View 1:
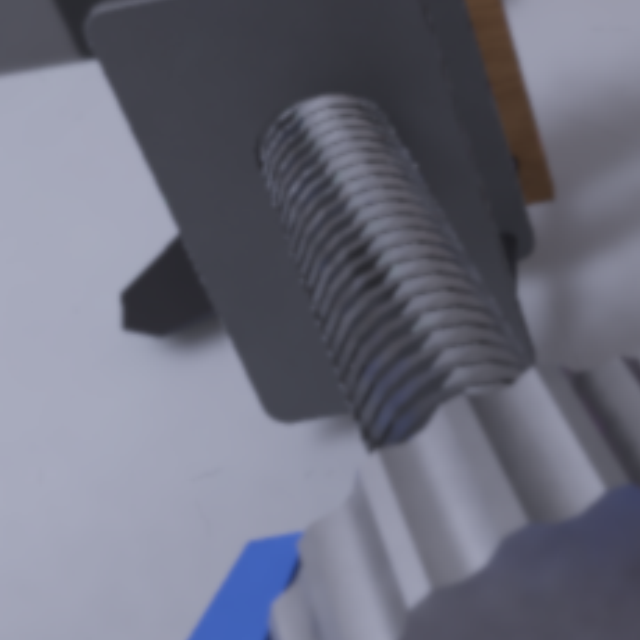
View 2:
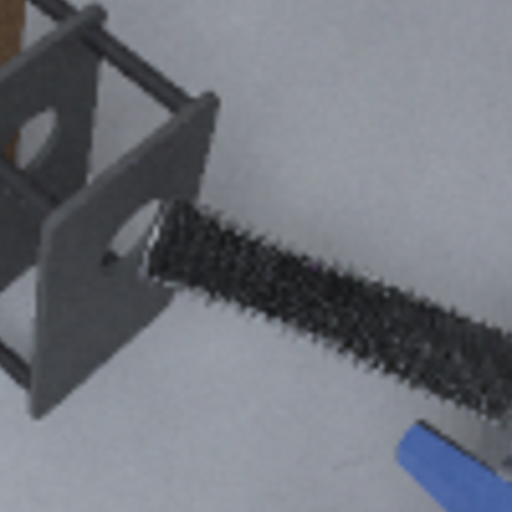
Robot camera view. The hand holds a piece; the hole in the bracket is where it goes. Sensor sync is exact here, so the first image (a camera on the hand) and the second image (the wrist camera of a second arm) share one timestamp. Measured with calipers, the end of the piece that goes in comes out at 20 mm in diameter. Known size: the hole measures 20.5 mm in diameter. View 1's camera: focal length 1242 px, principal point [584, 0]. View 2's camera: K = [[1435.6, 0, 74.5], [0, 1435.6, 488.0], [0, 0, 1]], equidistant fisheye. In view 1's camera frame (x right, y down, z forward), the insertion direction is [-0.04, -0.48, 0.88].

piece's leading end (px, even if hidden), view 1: [326, 149]
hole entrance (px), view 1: [324, 156]
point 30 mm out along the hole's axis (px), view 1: [290, 292]
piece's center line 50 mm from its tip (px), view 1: [429, 365]
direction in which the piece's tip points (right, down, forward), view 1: [-0.40, -0.39, 0.83]
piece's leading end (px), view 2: [155, 234]
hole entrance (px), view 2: [134, 237]
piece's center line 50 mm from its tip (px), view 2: [382, 327]
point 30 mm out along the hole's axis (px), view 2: [242, 330]
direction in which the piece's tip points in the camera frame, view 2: [-0.92, -0.38, 0.08]
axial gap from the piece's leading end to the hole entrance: 4 mm
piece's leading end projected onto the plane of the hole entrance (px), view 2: [142, 223]
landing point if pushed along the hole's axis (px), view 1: [330, 136]
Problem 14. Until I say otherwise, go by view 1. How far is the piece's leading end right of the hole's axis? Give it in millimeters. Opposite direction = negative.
0
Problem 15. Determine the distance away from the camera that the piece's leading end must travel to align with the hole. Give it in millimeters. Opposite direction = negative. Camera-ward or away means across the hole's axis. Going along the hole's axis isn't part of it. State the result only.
4
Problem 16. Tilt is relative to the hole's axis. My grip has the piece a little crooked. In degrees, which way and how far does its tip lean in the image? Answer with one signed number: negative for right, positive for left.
20°
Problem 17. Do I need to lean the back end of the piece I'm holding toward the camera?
No.
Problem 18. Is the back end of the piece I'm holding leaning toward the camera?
Yes.
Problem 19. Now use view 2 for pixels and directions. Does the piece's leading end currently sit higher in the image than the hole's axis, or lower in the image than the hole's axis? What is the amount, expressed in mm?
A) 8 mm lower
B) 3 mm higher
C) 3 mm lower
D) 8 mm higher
B
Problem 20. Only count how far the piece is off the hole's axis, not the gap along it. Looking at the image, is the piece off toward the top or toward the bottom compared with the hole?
It's off toward the top of the image.
